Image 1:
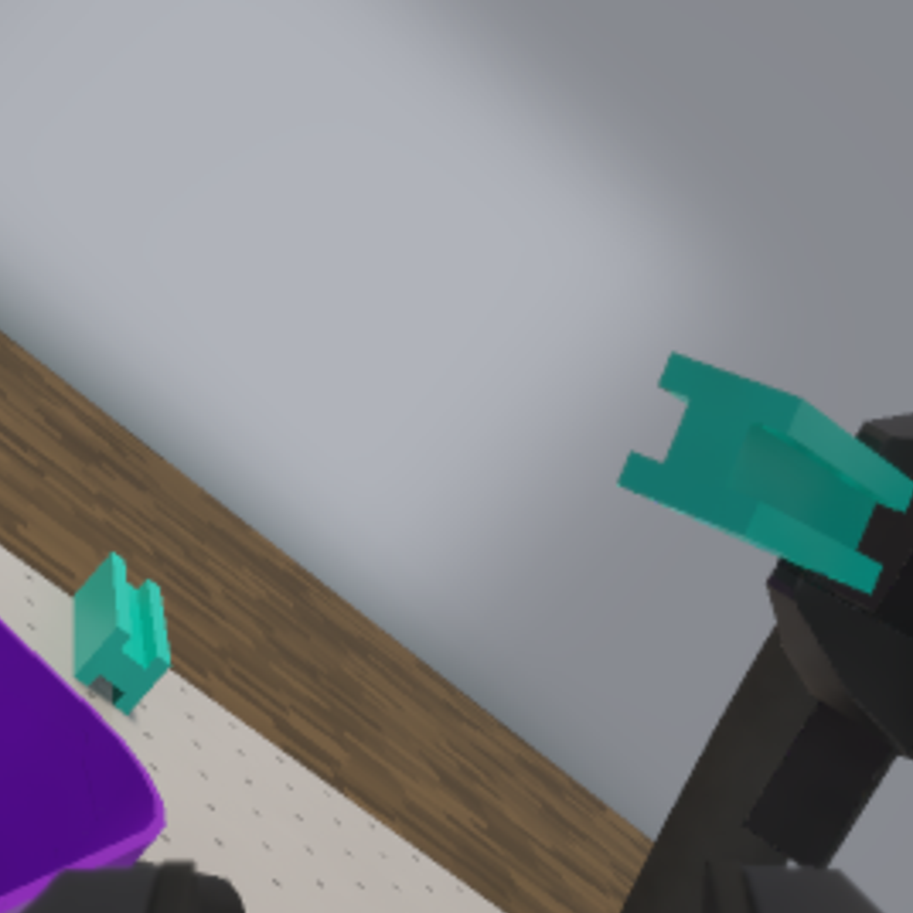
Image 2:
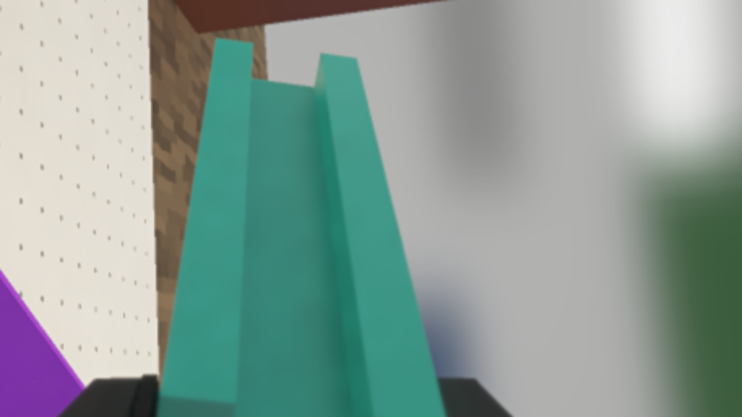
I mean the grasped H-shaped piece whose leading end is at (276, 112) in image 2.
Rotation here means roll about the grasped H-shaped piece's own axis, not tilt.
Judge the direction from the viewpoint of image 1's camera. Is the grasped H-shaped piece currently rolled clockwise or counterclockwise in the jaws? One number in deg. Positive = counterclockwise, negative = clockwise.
9

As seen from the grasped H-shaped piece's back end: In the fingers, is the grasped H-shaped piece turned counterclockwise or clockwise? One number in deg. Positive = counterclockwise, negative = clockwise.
-9

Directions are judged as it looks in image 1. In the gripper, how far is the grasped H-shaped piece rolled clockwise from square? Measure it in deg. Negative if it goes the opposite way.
-9
